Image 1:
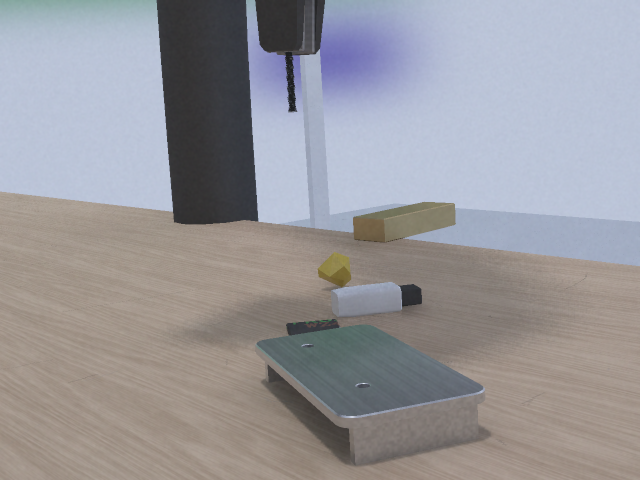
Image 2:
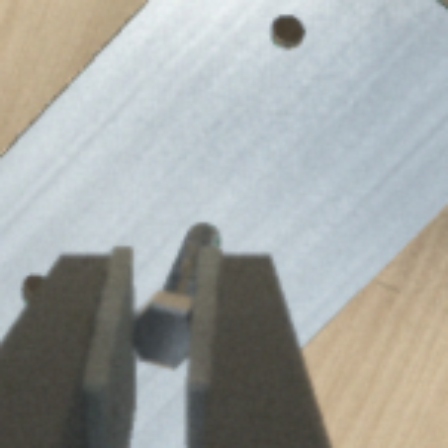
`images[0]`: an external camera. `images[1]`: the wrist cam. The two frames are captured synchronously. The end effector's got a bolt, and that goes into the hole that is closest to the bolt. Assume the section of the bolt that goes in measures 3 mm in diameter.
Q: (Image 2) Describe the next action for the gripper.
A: It's lined up and straight, so push it straight in.
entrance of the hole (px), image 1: (308, 345)
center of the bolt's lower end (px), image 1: (292, 112)
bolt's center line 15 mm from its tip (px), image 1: (289, 62)
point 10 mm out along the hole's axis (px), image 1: (306, 315)
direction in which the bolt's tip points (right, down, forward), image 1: [0.06, 0.99, 0.15]
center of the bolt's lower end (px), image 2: (204, 238)
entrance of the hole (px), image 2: (287, 32)
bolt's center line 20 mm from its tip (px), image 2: (167, 327)
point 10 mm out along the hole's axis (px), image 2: (278, 52)
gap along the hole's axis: 7.43 cm
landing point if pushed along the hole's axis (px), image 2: (287, 31)
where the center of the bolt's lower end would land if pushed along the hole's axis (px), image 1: (308, 345)

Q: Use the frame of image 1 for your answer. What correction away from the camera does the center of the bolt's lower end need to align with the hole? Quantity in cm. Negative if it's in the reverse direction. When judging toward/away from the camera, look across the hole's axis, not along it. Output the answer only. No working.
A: -0.01
